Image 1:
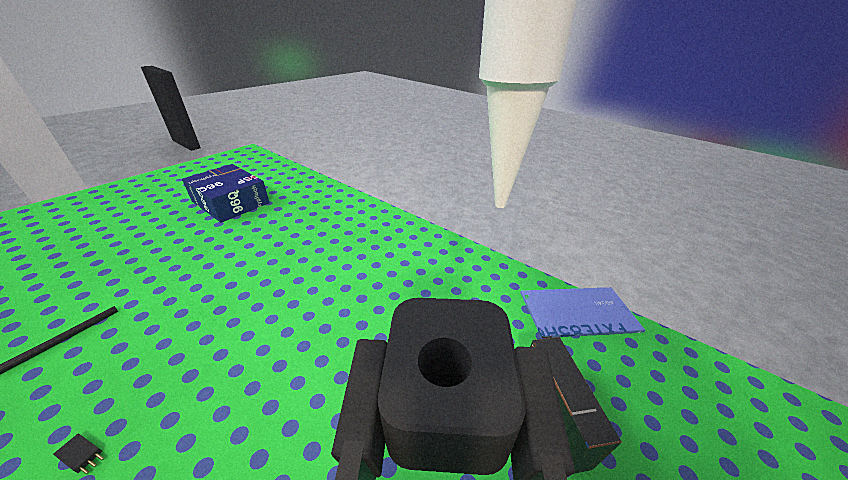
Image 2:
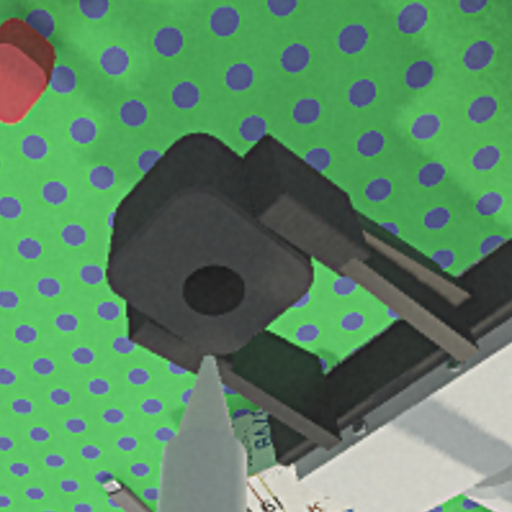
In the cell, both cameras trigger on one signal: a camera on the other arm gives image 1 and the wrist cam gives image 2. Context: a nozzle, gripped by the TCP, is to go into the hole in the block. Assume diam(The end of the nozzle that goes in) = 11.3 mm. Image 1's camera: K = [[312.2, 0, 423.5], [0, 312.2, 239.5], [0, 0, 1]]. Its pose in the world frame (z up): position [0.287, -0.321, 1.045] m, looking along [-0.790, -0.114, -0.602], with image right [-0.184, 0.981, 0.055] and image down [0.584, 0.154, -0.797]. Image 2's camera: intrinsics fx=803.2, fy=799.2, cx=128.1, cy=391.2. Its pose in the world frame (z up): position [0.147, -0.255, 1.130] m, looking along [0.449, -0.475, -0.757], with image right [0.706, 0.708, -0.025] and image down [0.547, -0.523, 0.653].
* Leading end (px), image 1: [500, 205]
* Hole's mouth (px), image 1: [444, 360]
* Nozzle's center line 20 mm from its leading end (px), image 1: [513, 112]
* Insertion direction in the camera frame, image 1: [0.01, 0.80, 0.60]
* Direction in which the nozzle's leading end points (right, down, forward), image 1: [0.01, 0.83, 0.56]
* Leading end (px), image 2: [209, 359]
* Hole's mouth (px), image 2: [213, 291]
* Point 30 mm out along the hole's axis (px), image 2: [215, 373]
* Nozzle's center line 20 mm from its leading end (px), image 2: [205, 432]
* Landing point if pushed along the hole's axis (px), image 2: [207, 234]
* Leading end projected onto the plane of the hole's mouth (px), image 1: [480, 327]
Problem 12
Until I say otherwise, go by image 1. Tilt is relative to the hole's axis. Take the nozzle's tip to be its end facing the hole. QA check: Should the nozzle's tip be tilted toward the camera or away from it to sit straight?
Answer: The tip should be tilted 3° away from the camera.
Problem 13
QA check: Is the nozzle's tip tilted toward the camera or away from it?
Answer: The tip is tilted 3° toward the camera.
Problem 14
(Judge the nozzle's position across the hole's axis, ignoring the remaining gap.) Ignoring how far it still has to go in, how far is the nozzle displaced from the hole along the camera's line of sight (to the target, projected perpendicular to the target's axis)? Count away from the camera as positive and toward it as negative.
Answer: +13.3 mm
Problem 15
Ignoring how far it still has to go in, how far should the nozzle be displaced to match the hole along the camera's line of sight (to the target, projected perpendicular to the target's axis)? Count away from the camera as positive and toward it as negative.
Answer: -13.3 mm
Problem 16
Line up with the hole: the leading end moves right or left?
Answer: Left
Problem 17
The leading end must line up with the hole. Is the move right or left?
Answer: Left
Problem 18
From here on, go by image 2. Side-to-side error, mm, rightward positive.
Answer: -1.2 mm
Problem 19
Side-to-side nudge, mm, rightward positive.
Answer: 1.2 mm
